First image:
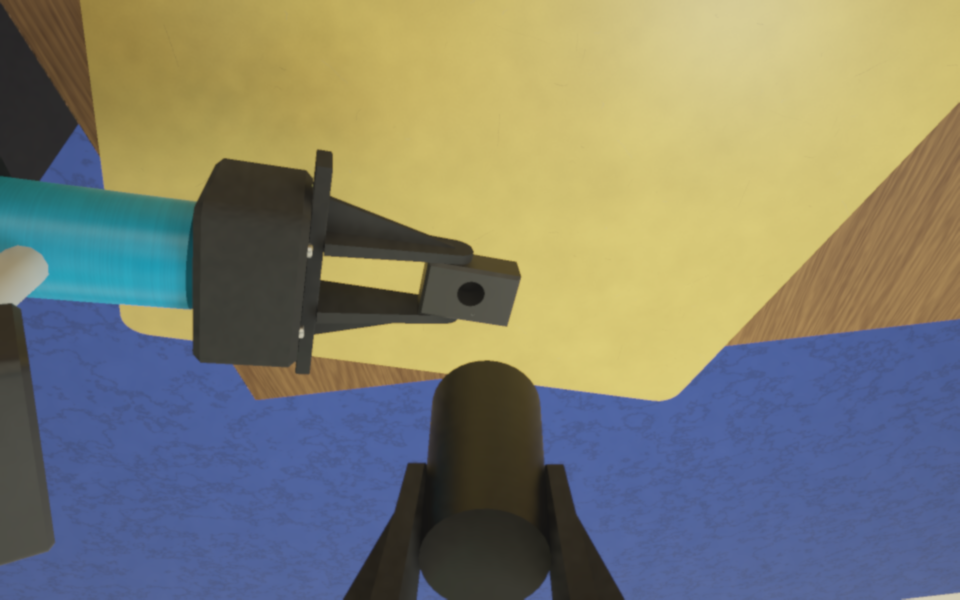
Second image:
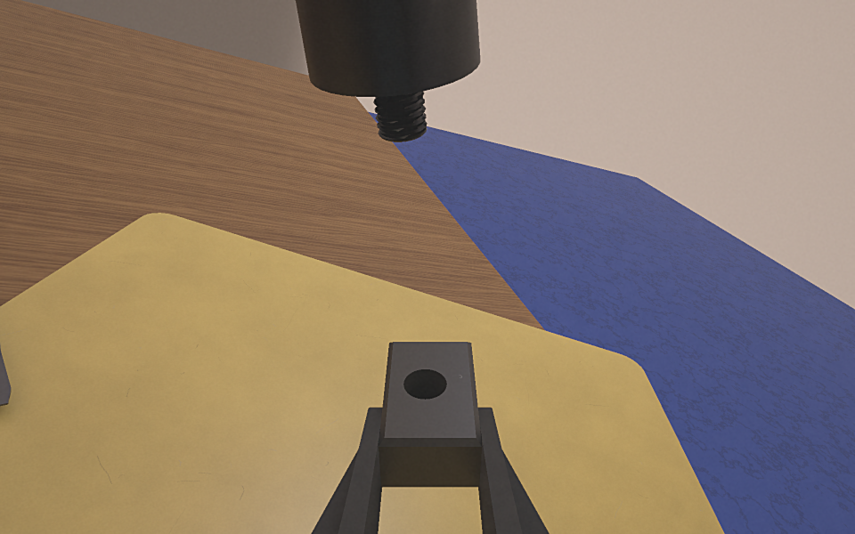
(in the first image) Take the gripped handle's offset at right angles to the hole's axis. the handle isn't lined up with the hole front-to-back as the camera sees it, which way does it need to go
back, away from the camera

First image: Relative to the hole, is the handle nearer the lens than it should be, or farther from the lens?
Nearer

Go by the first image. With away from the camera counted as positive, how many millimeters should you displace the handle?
4 mm

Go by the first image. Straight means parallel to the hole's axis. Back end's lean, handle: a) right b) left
b

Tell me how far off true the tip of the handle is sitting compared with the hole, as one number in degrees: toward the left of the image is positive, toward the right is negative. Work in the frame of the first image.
-4.6°

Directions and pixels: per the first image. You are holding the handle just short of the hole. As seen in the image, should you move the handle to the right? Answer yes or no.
No

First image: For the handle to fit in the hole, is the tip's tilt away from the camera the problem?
Yes

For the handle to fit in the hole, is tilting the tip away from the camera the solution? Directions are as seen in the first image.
No

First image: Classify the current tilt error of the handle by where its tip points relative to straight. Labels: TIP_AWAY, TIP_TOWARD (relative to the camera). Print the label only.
TIP_AWAY
